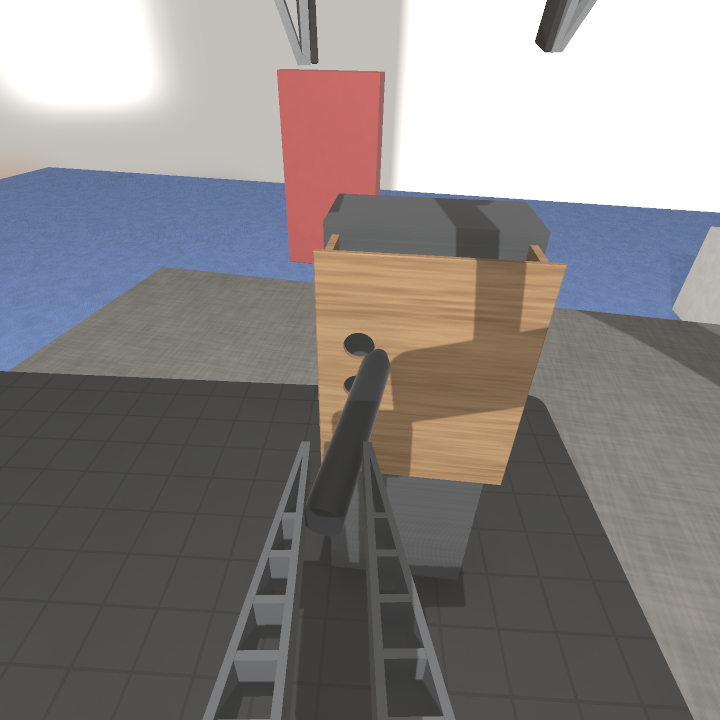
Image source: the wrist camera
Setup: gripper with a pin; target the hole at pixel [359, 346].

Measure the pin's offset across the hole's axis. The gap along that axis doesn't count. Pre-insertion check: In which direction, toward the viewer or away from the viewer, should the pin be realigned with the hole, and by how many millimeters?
Toward the viewer, 1.1 mm
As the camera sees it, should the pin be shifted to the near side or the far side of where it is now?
the near side
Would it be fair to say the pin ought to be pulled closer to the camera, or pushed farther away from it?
pulled
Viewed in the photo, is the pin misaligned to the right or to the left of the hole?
Right
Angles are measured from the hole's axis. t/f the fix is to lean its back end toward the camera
true
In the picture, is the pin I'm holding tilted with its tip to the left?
No
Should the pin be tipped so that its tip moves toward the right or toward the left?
Its tip should move toward the left.
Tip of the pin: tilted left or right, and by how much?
Right by 7°
